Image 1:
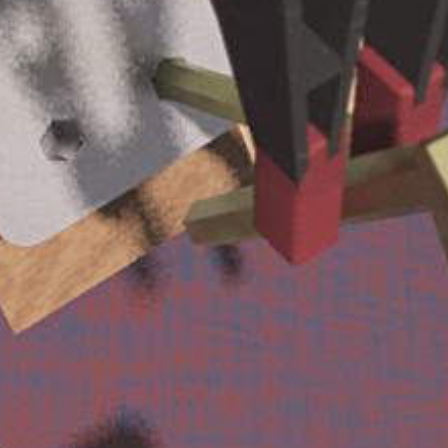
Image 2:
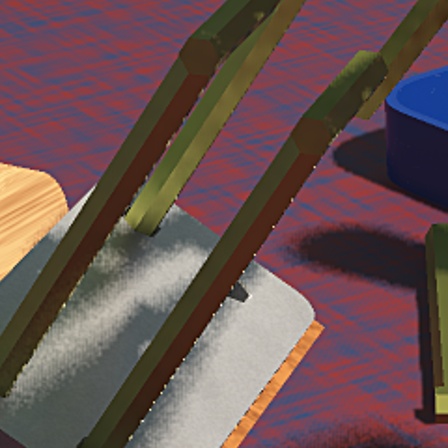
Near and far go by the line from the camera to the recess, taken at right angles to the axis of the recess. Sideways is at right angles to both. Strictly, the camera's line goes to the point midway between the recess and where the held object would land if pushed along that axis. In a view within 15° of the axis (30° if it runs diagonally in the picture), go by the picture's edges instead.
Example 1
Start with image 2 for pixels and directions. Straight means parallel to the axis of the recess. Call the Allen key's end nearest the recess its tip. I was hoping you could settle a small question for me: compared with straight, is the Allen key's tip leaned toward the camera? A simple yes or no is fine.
No

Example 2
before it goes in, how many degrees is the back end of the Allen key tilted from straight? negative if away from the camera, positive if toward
+21°

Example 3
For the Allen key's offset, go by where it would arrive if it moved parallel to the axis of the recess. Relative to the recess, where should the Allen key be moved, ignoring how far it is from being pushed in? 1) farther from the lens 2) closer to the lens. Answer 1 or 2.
2

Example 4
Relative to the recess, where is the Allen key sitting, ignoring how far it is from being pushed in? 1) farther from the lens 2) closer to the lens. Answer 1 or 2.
1
